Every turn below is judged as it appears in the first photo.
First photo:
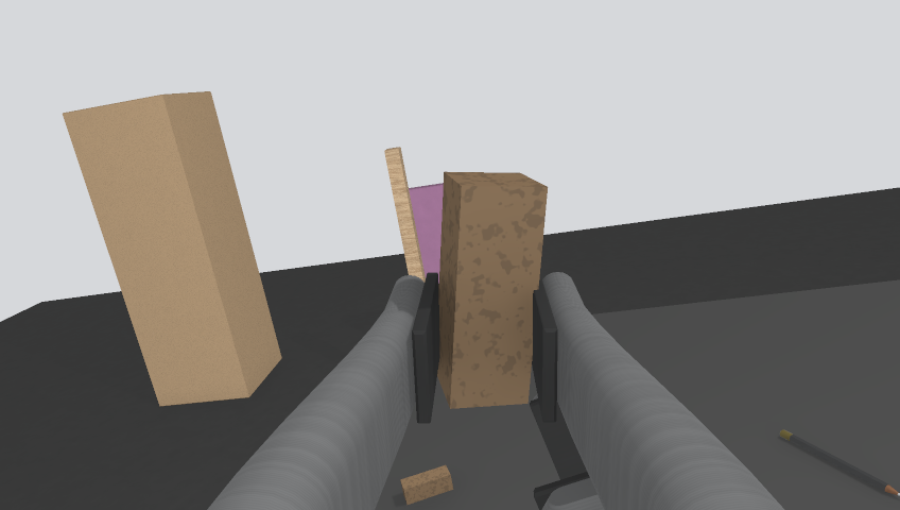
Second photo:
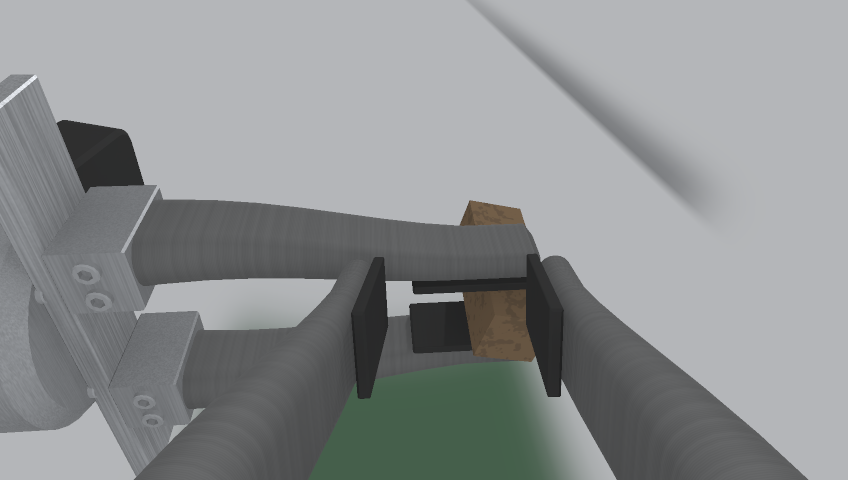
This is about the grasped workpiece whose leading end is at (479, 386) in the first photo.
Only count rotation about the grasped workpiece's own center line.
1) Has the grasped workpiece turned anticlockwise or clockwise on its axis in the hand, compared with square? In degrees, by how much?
Anticlockwise, 14.2°
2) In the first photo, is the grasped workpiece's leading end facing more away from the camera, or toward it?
Away
